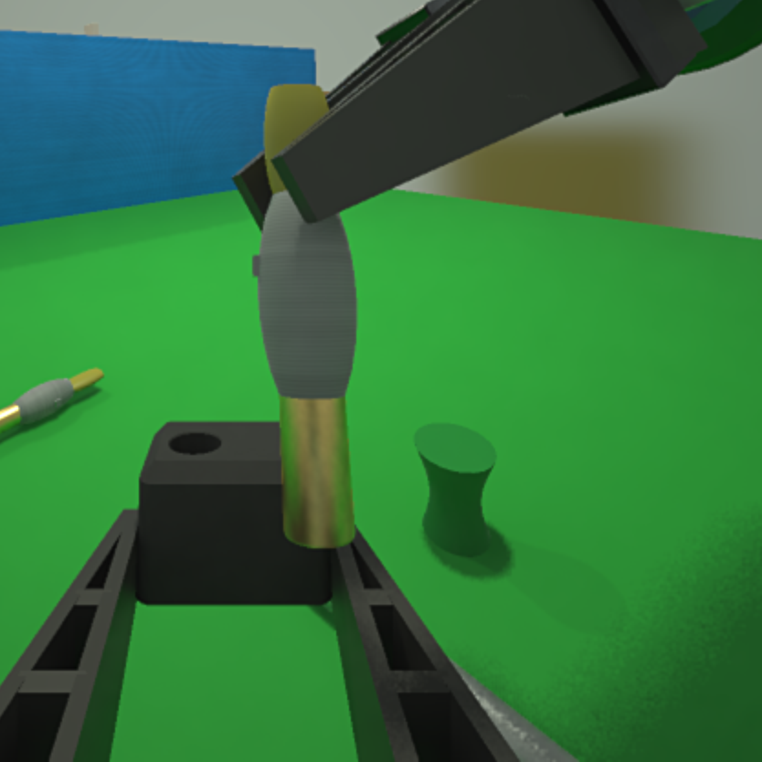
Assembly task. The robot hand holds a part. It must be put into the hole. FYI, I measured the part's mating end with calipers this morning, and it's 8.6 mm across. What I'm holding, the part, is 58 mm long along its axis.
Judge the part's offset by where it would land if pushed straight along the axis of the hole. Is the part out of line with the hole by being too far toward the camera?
Yes

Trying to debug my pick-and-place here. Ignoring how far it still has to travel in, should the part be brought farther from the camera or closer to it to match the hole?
Farther

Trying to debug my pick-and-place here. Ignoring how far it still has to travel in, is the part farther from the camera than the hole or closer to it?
Closer

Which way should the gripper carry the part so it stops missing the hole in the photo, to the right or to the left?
It should carry it to the left.

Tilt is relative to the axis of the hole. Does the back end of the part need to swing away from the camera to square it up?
No
